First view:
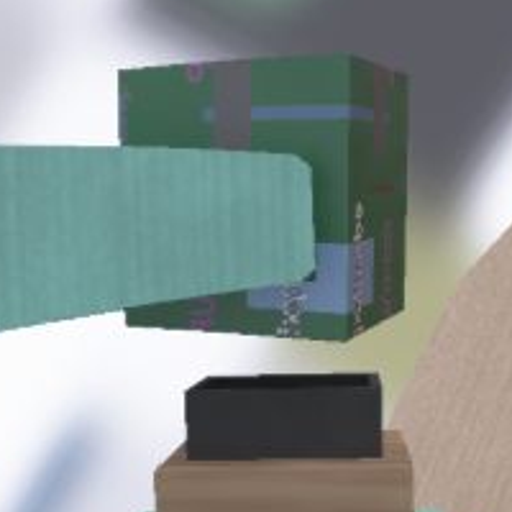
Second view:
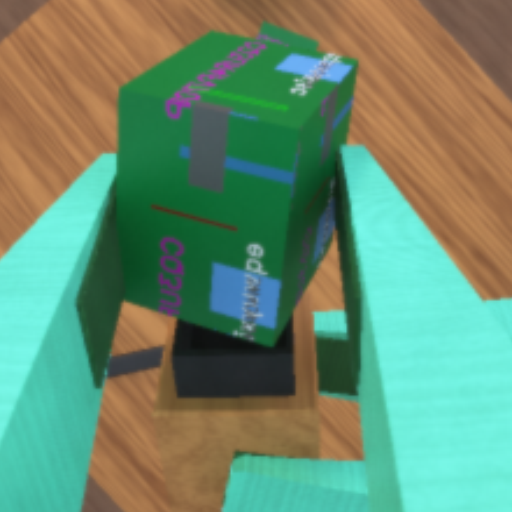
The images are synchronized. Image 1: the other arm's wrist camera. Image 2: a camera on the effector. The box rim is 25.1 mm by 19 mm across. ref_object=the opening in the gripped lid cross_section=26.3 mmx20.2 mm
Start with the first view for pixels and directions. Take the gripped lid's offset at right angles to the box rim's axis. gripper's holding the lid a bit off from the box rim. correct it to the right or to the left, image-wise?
to the right

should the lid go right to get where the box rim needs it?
yes

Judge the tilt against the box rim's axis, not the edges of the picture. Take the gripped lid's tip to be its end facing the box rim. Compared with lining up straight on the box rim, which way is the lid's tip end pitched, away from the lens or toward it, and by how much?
Away from the lens, 7.9°

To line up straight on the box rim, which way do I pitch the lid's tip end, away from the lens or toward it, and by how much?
Toward the lens, 7.9°
